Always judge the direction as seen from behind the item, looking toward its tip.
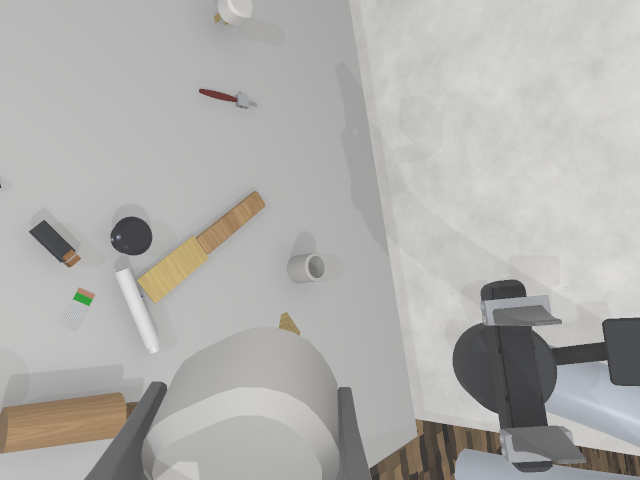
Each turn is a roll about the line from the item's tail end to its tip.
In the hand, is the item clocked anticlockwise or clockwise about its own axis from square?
Anticlockwise
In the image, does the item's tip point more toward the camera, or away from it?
Away
